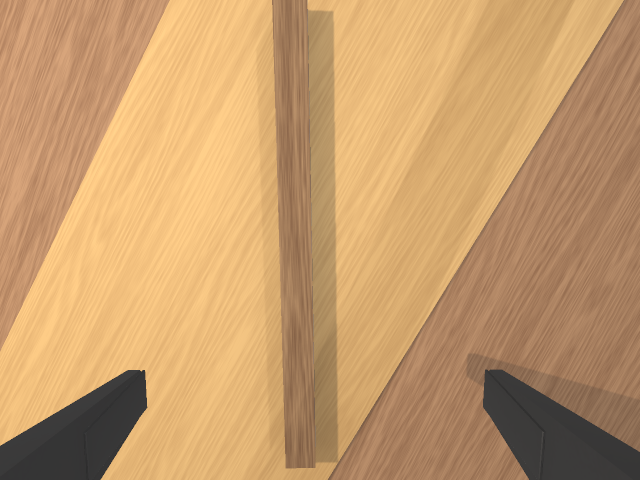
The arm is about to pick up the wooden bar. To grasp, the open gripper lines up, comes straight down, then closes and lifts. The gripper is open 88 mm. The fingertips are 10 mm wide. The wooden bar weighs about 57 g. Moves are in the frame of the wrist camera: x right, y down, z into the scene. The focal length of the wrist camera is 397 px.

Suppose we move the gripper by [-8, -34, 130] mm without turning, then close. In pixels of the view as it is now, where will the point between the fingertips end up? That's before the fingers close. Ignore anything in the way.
[304, 248]

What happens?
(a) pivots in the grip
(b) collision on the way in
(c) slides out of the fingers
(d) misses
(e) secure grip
e

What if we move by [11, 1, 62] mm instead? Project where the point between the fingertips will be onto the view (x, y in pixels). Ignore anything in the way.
[343, 335]

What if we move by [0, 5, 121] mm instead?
[318, 316]

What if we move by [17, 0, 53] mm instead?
[359, 338]
